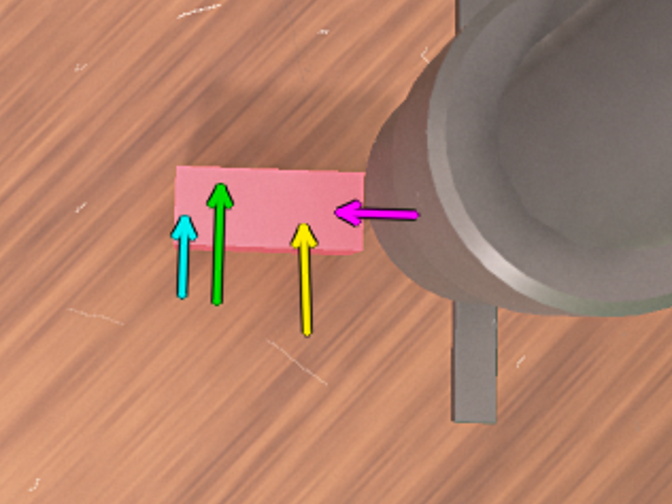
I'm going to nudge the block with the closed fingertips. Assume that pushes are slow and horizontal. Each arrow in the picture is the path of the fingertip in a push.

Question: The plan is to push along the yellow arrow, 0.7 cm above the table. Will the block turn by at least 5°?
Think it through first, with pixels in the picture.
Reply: The push goes from (307, 332) to (303, 227).
In the picture, it goes mostly up.
The center of mass is at (265, 212).
The push's line passes right of the center of mass.
Pushing up, right of the center of mass, turns it counterclockwise.
Answer: Yes
